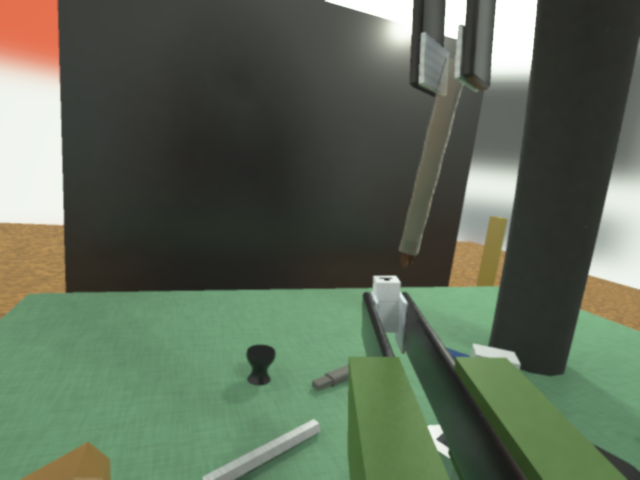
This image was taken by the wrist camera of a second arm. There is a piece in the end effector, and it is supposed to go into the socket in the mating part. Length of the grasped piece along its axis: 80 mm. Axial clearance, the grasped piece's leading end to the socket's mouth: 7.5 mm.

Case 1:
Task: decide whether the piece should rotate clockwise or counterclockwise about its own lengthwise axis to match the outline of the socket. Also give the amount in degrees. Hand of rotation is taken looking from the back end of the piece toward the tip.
Can't tell exactly from this view: somewhere between 11 degrees counterclockwise and 50 degrees counterclockwise. A closer look or another angle would help.
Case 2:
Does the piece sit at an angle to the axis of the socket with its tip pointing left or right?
Left
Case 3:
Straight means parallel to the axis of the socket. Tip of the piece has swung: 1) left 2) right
1
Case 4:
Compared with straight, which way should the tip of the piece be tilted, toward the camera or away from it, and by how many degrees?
Toward the camera, 16°
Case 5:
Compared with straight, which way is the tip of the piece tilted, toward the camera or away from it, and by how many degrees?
Away from the camera, 16°
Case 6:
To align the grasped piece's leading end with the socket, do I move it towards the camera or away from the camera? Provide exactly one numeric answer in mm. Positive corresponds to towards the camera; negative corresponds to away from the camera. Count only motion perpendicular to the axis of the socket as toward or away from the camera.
-2.3
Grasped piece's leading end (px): (405, 264)
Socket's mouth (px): (386, 279)
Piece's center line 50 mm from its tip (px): (434, 149)
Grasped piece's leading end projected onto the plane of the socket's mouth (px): (404, 281)
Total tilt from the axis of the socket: 19 degrees
